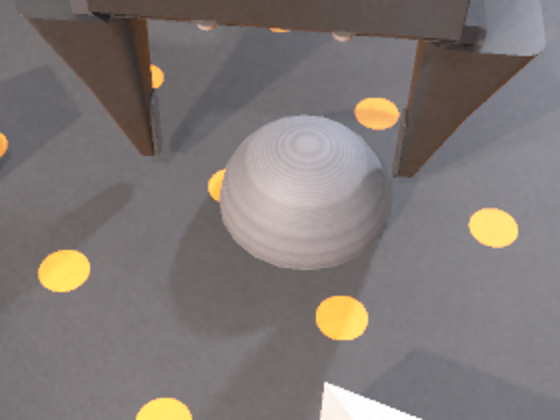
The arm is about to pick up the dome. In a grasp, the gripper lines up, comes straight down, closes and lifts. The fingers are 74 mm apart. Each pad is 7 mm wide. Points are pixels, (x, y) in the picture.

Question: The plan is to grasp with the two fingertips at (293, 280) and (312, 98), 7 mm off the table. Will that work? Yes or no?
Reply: Yes
